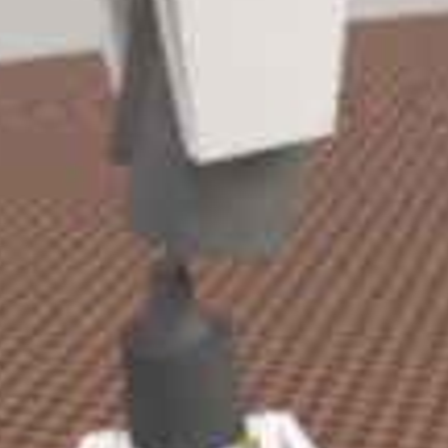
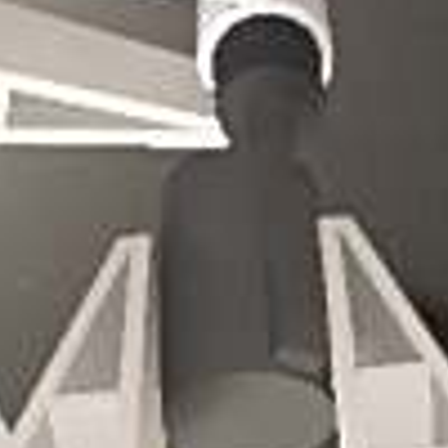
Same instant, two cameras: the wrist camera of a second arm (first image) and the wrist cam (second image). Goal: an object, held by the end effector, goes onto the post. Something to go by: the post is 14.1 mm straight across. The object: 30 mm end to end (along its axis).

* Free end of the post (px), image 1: (166, 262)
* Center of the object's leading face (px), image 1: (203, 235)
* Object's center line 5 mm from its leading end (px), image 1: (211, 189)
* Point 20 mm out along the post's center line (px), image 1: (144, 84)
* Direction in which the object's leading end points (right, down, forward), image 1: [-0.18, 0.93, 0.32]
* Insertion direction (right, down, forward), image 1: [0.11, 0.91, 0.41]
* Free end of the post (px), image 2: (273, 150)
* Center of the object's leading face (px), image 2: (238, 194)
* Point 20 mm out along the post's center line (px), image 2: (281, 250)
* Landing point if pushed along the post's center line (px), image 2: (237, 176)
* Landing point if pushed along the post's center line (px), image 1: (207, 268)

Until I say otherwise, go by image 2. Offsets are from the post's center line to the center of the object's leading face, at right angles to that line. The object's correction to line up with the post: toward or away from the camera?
Toward

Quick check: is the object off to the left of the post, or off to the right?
It's off to the left.

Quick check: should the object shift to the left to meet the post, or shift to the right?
It should shift to the right.

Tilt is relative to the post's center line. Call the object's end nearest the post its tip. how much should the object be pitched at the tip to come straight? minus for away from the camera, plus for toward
-17°

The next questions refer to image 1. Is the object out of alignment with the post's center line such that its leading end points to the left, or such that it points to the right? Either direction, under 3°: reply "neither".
Left

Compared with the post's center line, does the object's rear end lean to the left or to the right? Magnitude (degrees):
17° right
